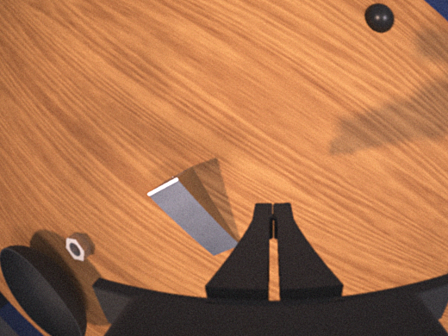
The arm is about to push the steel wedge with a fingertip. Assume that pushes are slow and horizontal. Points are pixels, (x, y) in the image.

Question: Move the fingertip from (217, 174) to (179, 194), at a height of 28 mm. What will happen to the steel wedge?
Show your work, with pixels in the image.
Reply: In the image, it goes mostly left.
The center of mass is at (191, 207). Projected to the push's height, it's at (187, 212).
The push's line passes above the center of mass.
Pushing left, above the center of mass, turns it counterclockwise.
Answer: It slides, and turns counterclockwise by about 25° (seen from above).
